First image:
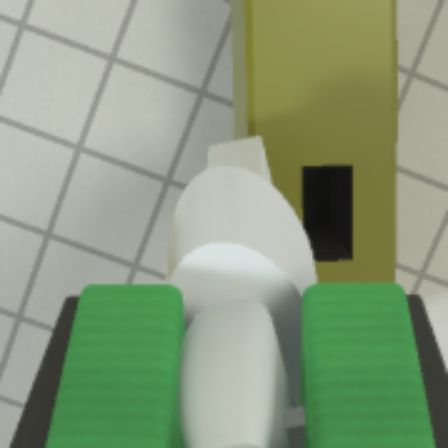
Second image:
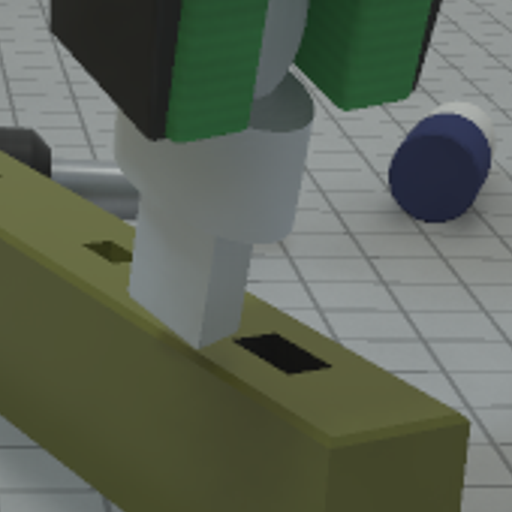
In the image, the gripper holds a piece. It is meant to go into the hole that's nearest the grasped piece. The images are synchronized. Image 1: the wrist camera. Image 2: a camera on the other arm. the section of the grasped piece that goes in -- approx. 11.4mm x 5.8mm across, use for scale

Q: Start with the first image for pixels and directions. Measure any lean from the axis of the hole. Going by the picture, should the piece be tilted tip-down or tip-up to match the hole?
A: tip-down
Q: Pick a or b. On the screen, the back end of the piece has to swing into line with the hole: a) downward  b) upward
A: b
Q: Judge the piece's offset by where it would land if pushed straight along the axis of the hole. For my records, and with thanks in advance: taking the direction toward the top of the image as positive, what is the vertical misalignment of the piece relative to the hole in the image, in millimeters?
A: +4.8 mm
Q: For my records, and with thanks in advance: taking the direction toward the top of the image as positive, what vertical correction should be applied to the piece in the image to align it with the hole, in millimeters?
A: -4.8 mm
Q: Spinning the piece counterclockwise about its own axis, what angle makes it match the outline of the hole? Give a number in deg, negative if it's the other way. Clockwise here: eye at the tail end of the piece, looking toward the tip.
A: -12
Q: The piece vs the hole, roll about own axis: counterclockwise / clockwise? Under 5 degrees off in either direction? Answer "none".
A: Counterclockwise
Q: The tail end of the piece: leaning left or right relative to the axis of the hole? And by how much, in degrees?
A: 5 degrees left
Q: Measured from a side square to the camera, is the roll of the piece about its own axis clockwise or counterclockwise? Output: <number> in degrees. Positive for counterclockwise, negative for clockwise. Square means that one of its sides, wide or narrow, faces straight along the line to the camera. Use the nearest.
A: 14
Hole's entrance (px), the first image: x=327, y=214
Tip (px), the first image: x=246, y=182
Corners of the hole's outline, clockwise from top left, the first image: x=301, y=166, x=352, y=164, x=352, y=260, x=302, y=262
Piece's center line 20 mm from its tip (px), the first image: x=244, y=287
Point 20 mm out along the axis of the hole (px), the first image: x=358, y=262
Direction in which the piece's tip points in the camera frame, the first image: [0.01, -0.51, 0.86]
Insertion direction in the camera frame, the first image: [-0.08, -0.23, 0.97]
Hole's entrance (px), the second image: x=281, y=353
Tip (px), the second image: x=182, y=314
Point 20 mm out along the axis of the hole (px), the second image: x=294, y=173
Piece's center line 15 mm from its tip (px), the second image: x=199, y=198
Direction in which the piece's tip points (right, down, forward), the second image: [-0.16, 0.72, 0.68]
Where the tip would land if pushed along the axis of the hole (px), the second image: x=180, y=350
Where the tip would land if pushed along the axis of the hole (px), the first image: x=243, y=175
